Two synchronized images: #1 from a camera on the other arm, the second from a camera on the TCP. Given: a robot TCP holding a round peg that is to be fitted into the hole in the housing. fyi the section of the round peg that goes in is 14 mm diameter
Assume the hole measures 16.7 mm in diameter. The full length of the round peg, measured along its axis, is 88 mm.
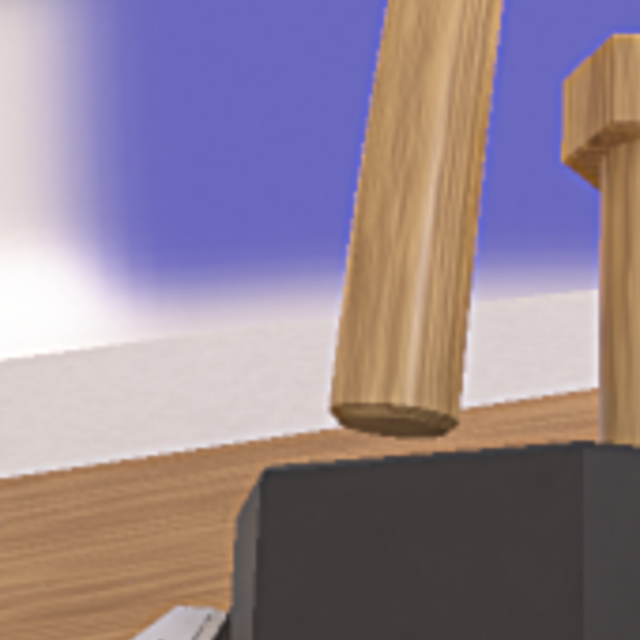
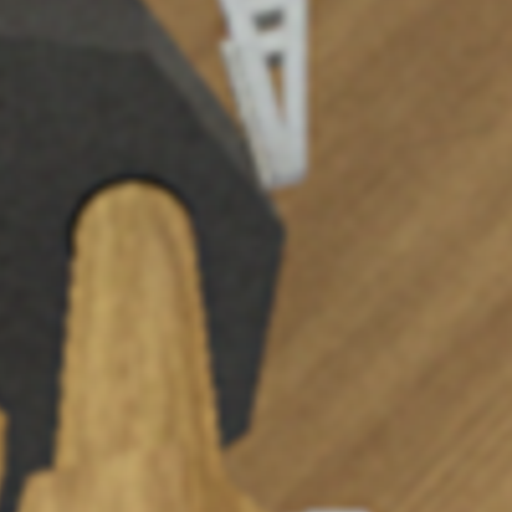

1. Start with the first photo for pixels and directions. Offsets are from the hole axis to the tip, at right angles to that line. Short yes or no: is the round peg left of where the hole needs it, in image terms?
Yes
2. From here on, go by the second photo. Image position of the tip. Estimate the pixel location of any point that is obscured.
x=134, y=236
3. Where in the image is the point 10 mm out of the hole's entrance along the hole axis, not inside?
x=137, y=265
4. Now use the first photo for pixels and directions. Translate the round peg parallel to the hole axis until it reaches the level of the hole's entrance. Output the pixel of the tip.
x=389, y=503
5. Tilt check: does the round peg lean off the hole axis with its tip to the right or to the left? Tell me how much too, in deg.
Left, 3 degrees
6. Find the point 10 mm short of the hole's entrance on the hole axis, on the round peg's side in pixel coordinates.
x=403, y=417
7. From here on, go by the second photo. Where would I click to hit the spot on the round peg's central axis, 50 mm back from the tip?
x=137, y=417
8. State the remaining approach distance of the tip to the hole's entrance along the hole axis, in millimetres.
8 mm
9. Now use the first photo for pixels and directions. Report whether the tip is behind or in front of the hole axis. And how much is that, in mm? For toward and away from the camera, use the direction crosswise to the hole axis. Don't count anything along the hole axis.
In front, 3 mm
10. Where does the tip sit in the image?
x=392, y=427
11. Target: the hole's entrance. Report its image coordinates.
x=399, y=508
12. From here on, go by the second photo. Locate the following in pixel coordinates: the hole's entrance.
x=132, y=236
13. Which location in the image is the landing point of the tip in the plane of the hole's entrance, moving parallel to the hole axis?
x=130, y=213
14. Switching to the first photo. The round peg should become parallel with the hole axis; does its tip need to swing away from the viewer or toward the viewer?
Toward
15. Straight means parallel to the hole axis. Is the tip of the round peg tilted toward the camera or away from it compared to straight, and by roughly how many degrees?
Away from the camera, 3°
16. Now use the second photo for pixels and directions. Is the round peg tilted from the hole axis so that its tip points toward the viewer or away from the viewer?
Away
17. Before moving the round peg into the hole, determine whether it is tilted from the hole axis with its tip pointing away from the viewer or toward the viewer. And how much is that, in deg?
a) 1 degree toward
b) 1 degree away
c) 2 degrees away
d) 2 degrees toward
c
